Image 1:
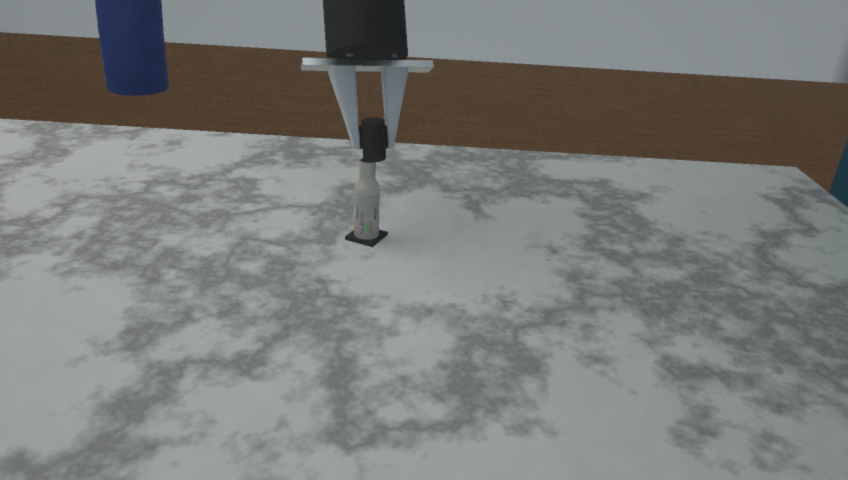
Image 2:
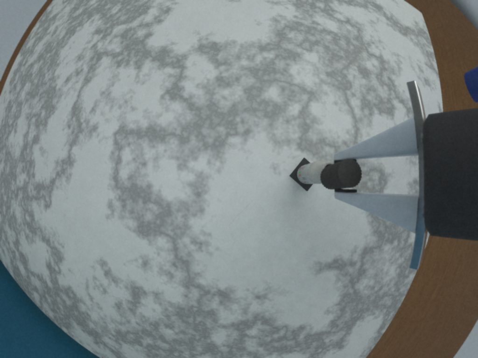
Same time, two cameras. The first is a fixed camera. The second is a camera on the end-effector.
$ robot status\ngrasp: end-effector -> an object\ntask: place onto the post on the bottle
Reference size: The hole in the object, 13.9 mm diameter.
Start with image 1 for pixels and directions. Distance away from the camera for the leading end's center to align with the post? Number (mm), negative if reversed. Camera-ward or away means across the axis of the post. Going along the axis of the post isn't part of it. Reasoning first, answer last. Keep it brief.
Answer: Image 1: leading end at (374, 158), post at (367, 160)
Image 2: leading end at (330, 177), post at (330, 170)
Let g be the gap along the axis, d the offset away from image 1's camera, and s the offset to the right in image 1
s ≈ 5.2 mm
In image 1 it looks 1.8 mm out along the axis: 0.94 g + 0.35 d = 1.8
In image 2 it looks -0.3 mm out along the axis: 0.42 g + 0.86 d - 0.31 s = -0.3
Solving: g = 1.6 mm, d = 0.7 mm
So: -0.7
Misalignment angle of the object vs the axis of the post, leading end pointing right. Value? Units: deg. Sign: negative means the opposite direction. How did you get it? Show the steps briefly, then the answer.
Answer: Leading end at (374, 158)
20 mm back along its center line: (373, 133)
If it were straight, that would be at (375, 133)
The difference has a component of 1.7 px left
At about 1.33 px/mm, that's 1.7 / 1.33 = 1.3 mm
Its back end leans asin(1.3 / 20) = 4° that way, so its leading end points right
So: 4
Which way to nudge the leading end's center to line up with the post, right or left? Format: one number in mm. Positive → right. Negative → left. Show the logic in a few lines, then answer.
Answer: Leading end at (374, 158), post at (367, 160)
Gap along the axis ≈ 1.6 mm
Pushed straight on, it lands at (374, 160)
Its miss has a component of 6.8 px right
Scale that way ≈ 1.31 px/mm
Offset = 6.8 / 1.31 = 5.2 mm
So: -5.2
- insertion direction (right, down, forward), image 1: [-0.05, 0.89, 0.45]
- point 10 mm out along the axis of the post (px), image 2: (335, 169)
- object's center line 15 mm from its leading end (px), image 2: (339, 175)
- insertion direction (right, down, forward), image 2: [0.04, 0.02, 1.00]
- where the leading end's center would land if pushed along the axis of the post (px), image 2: (330, 177)
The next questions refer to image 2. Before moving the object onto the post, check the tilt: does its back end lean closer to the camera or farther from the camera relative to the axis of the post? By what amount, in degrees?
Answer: 1° farther
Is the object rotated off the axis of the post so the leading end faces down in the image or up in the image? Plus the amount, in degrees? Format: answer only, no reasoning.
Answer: 4° down
